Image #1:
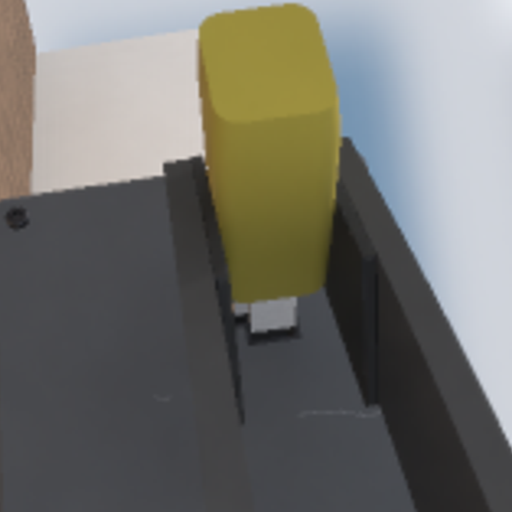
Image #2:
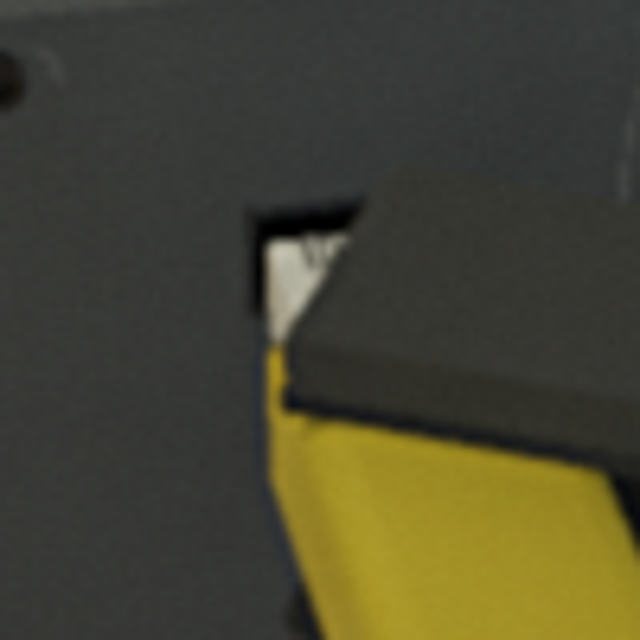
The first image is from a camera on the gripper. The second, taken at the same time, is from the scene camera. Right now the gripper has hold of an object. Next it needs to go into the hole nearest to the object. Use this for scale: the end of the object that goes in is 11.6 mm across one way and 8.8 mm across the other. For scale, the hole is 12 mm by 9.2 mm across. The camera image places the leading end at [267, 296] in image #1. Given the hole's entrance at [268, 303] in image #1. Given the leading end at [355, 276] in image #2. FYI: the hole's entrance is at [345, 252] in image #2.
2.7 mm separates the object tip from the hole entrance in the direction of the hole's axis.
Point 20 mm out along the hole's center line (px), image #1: [268, 238]
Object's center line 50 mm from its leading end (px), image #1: [267, 90]
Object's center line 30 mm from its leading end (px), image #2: [455, 534]
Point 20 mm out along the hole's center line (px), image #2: [409, 418]
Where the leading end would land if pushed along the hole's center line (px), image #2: [347, 254]
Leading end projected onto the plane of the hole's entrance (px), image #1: [267, 304]
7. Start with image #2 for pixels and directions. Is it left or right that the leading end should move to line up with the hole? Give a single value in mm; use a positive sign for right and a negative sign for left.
-0.1
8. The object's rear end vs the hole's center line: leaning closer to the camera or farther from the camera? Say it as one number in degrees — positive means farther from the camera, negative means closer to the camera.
0
